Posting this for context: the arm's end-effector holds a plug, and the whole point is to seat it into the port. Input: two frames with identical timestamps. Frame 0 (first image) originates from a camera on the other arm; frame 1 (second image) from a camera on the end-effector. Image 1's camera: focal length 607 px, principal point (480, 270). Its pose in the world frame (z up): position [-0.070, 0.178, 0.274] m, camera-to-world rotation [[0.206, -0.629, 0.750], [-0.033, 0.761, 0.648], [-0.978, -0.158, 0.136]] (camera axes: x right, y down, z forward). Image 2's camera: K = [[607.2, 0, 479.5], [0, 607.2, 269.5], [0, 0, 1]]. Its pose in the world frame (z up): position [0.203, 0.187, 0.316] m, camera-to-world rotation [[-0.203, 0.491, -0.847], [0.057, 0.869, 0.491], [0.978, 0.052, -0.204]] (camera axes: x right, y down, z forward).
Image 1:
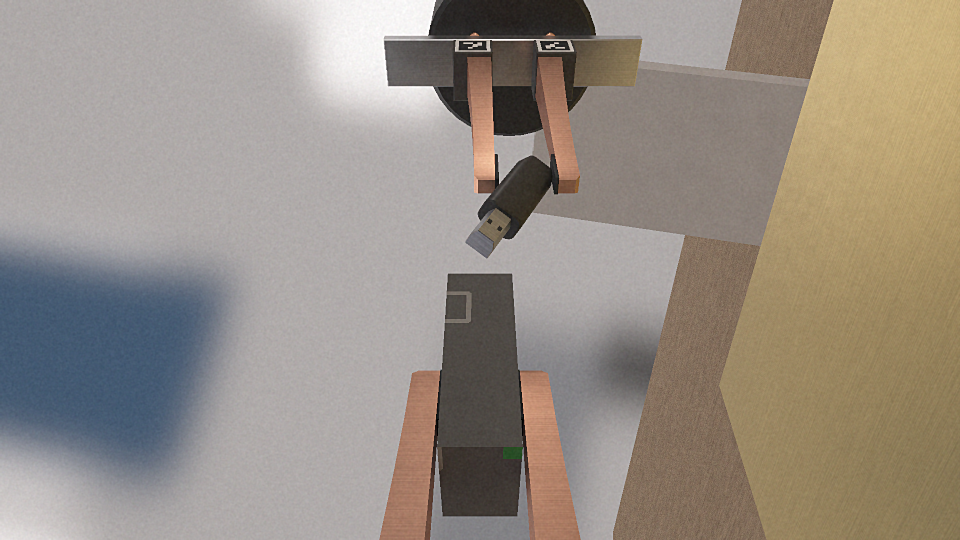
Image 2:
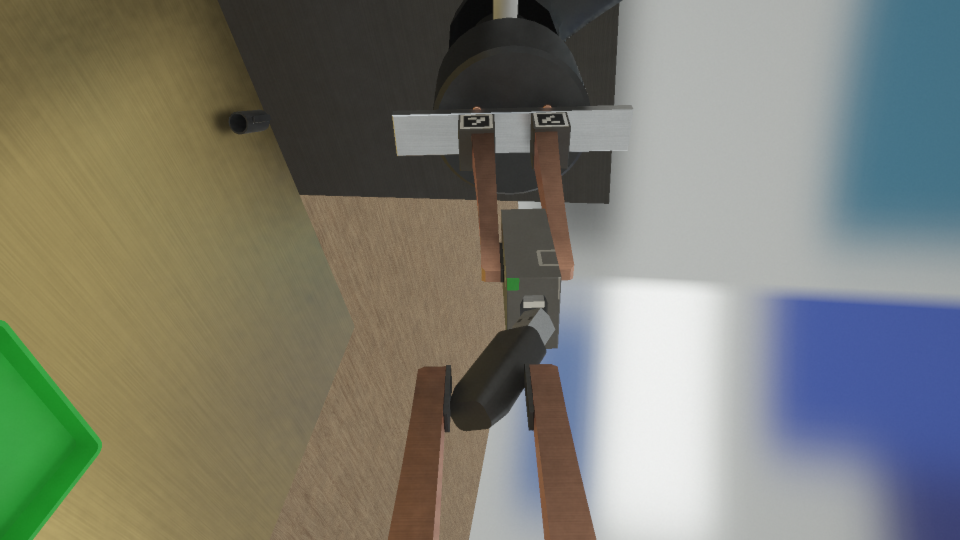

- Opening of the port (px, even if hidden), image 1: (479, 301)
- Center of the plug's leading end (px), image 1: (480, 243)
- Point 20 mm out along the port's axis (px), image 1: (479, 254)
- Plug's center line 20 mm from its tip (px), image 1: (509, 206)
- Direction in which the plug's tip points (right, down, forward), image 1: [-0.44, 0.60, -0.67]
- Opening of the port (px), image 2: (534, 306)
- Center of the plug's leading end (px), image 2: (538, 320)
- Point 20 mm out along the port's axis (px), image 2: (539, 344)
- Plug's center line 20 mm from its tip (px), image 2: (509, 359)
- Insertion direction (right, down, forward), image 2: [0.00, -0.49, 0.87]
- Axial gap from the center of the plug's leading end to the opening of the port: 16.9 mm
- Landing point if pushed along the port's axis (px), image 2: (533, 288)
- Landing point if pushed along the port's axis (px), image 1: (480, 283)
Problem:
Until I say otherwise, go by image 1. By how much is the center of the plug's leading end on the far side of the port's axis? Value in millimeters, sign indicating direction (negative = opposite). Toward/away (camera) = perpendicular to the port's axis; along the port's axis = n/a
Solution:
-6.2
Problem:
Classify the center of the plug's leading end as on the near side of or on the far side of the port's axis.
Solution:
Near side
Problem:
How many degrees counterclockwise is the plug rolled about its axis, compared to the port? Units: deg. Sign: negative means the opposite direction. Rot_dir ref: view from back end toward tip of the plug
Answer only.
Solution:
+27
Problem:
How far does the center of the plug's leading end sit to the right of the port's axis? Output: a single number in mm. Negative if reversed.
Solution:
+0.4
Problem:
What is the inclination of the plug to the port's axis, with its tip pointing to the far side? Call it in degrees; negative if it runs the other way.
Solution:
+1
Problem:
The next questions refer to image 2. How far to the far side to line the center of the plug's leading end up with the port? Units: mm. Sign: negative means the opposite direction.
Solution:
+6.2
